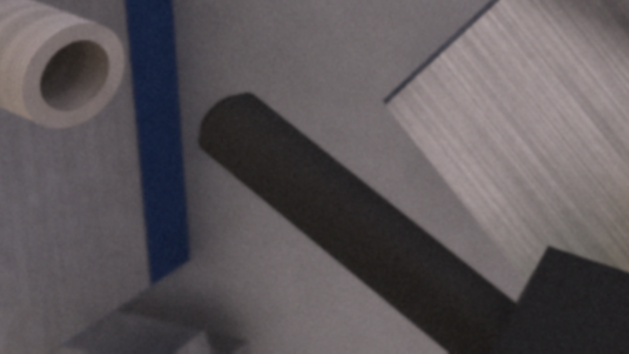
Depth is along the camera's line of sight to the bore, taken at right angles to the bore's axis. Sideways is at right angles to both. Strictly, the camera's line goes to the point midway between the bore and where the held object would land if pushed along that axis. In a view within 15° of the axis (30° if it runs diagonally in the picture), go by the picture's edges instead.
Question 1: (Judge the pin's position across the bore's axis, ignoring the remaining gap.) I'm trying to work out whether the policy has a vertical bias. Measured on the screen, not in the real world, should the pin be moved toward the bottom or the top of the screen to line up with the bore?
Bottom

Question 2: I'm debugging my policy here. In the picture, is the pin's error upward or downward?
Upward

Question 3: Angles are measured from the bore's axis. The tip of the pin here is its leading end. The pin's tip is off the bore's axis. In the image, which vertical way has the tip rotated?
Up

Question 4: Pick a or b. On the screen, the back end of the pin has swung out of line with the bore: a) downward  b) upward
a

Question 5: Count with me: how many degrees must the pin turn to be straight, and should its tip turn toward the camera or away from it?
13 degrees, away from the camera.

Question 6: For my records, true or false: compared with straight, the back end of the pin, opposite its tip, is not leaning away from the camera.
False

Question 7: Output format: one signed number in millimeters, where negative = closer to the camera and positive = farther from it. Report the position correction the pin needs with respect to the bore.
-1.2

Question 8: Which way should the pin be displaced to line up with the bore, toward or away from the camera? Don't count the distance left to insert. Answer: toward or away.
toward
